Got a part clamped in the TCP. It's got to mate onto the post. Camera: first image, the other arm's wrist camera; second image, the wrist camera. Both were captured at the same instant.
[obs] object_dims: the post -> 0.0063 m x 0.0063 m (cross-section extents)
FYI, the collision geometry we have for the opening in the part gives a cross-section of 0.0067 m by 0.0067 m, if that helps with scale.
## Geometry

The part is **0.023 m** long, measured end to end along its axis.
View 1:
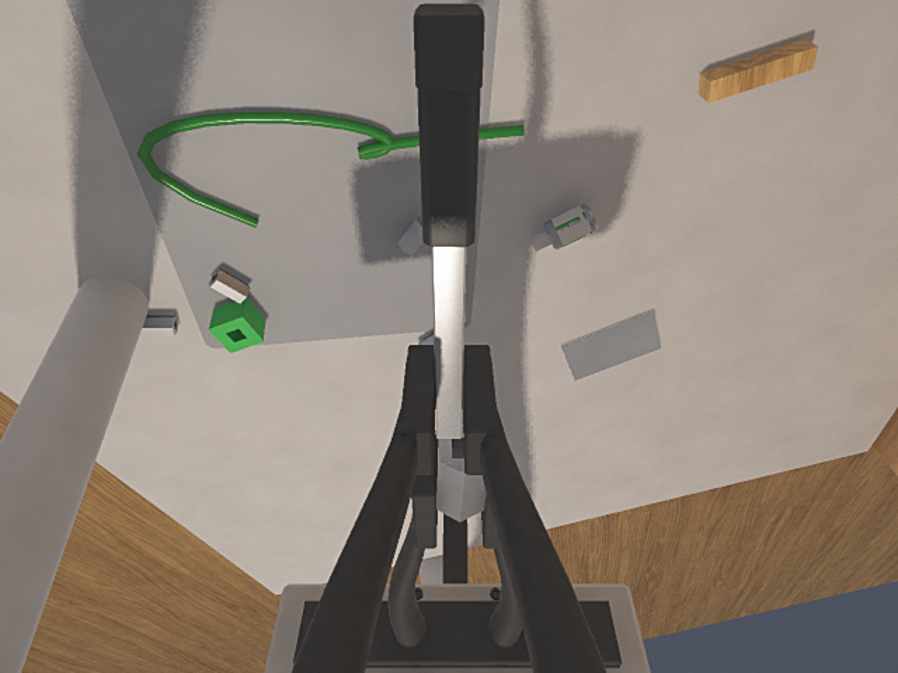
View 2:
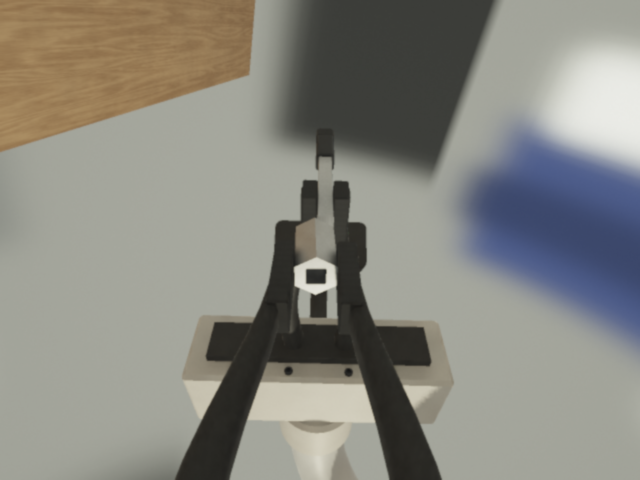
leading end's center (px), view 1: x=464, y=448
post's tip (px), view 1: x=448, y=428
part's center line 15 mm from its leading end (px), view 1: x=461, y=481
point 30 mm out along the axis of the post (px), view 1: x=448, y=495
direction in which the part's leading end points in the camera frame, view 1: [0.04, -0.75, -0.66]
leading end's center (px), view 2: x=314, y=235
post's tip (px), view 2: x=325, y=223
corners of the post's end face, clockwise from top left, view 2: x=317, y=216, x=334, y=216, x=333, y=230, x=316, y=230
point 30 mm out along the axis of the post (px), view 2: x=325, y=275
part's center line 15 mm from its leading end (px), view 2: x=315, y=260
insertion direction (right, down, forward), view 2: [0.01, -0.58, 0.81]
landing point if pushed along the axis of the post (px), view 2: x=314, y=223
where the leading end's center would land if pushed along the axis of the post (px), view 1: x=465, y=429

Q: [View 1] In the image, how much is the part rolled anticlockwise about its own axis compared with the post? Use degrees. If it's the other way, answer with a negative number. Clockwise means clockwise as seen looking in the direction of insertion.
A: 0.0

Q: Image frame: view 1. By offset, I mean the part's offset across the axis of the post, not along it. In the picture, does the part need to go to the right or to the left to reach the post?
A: It needs to go to the left.

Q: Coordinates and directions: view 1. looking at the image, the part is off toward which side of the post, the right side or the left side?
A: the right side

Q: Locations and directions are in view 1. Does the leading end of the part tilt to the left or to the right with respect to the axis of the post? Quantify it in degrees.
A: right, 2.3°

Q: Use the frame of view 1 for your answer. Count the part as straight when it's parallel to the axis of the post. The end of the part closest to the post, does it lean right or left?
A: It leans right.

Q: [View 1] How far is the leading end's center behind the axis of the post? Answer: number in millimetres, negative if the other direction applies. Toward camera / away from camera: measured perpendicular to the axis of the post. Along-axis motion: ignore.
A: 0
